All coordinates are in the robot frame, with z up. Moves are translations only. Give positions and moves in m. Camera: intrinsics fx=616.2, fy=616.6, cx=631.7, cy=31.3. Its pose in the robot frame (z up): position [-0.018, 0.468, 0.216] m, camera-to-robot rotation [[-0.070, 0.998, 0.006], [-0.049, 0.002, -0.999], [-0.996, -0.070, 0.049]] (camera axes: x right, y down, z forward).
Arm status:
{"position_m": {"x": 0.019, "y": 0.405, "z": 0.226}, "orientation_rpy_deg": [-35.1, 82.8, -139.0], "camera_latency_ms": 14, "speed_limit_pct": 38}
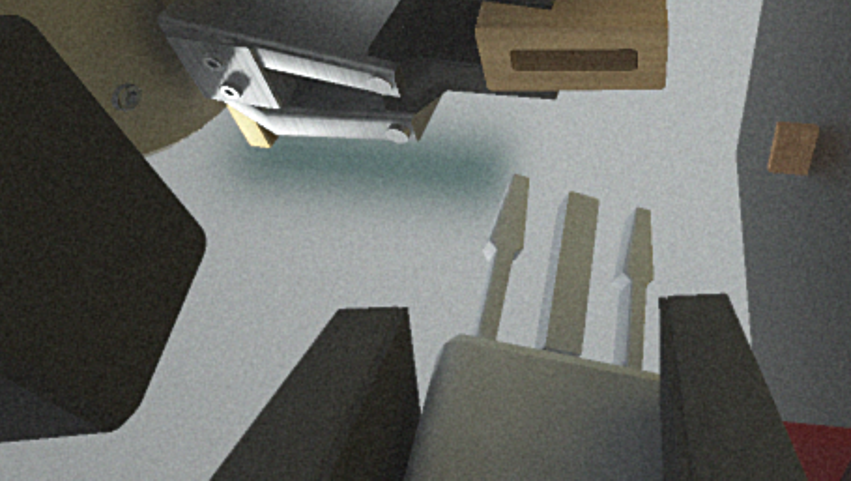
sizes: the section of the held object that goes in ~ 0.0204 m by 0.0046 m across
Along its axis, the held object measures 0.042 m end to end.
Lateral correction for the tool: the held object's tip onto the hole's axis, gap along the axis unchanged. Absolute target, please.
{"x": 0.021, "y": 0.403, "z": 0.228}
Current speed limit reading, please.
38%
